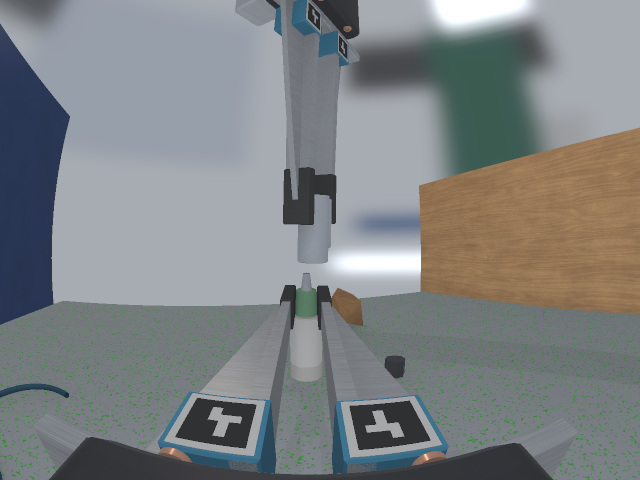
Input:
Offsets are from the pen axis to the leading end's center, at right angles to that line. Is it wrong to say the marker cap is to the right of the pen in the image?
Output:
No

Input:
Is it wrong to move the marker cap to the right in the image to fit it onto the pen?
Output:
Yes

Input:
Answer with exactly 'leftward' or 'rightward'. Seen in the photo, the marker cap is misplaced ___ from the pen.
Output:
rightward
